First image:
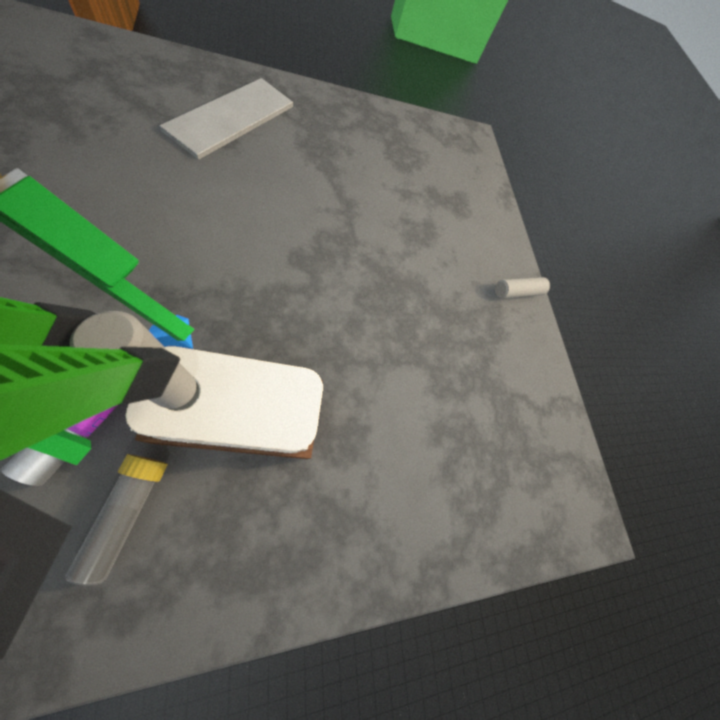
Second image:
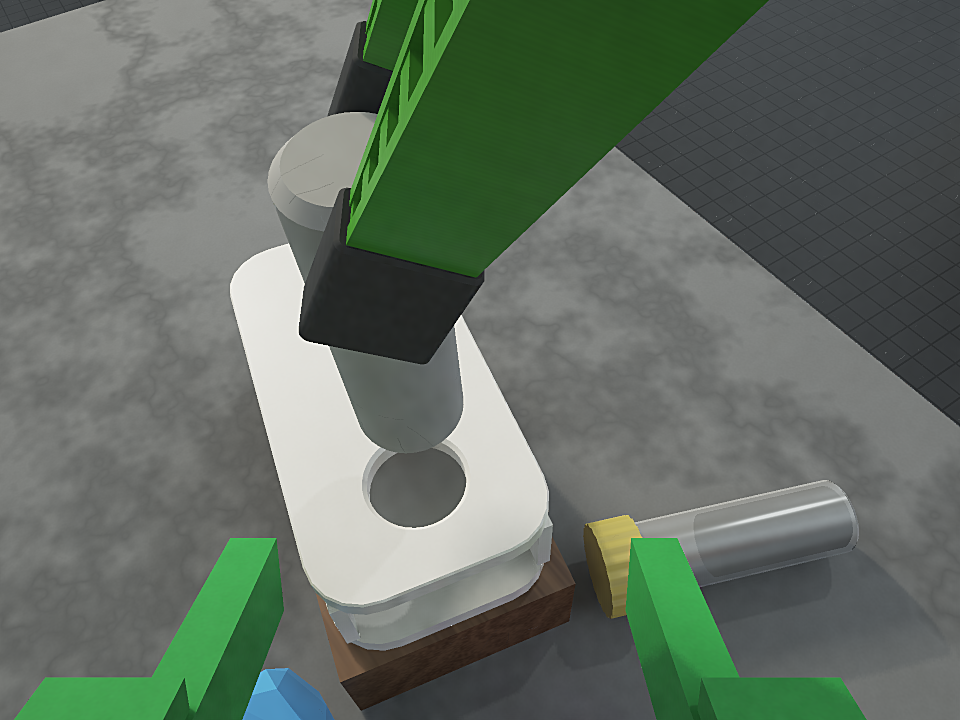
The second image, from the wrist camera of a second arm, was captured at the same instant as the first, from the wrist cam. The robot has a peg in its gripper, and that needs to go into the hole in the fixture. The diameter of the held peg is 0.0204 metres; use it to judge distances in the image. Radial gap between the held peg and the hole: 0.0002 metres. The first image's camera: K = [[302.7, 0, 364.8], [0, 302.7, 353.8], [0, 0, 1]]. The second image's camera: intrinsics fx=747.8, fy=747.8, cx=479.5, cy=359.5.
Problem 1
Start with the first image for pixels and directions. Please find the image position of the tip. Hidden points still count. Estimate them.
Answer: (175, 389)
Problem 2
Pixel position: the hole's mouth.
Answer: (178, 392)
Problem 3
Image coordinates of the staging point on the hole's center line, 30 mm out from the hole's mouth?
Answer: (160, 377)
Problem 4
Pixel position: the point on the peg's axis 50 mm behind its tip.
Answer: (124, 351)
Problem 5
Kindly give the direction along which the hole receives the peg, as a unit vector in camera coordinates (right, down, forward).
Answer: [-0.27, 0.34, 0.90]
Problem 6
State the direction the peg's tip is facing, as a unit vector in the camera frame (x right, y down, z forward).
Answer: [-0.20, 0.39, 0.90]
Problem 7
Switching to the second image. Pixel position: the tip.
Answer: (411, 409)
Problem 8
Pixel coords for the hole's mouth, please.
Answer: (416, 479)
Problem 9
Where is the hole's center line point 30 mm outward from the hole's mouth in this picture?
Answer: (397, 398)
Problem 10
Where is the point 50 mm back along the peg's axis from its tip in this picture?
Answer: (366, 231)
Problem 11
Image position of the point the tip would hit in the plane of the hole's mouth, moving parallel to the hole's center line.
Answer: (421, 458)
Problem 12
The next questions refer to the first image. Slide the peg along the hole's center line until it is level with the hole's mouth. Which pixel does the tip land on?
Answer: (185, 397)
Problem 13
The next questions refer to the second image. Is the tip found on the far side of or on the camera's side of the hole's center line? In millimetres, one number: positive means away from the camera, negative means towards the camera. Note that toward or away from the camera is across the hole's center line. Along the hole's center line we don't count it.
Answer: 4.5
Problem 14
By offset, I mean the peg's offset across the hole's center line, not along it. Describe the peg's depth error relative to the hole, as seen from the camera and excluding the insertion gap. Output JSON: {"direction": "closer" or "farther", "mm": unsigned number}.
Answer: {"direction": "farther", "mm": 4.5}
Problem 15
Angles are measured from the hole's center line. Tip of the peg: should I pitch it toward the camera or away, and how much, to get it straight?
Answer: Toward, 4°
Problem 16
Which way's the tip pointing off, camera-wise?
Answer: Away from the camera.
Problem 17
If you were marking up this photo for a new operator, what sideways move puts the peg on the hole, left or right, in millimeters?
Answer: Left, 2.0 mm
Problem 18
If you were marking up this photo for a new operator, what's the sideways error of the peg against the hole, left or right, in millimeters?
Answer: Right, 2.0 mm
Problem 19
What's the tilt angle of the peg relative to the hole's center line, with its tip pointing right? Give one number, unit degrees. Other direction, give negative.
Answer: 1
